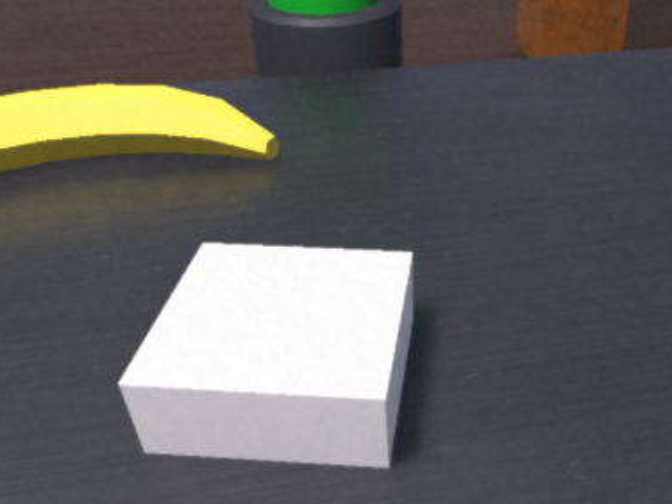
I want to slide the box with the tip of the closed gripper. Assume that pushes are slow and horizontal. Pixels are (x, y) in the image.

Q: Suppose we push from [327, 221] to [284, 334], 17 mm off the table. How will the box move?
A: It slides along with almost no turn.
